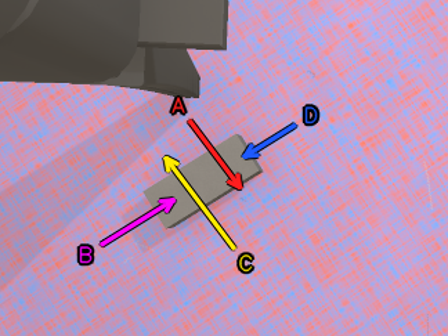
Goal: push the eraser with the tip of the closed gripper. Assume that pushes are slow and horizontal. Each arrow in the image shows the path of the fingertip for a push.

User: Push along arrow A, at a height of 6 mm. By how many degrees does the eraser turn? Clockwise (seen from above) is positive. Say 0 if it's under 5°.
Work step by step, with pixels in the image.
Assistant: The push goes from [190, 121] to [239, 187].
In the image, it goes mostly down.
The center of mass is at [204, 181].
The push's line passes right of the center of mass.
Pushing down, right of the center of mass, turns it clockwise.
Answer: 51
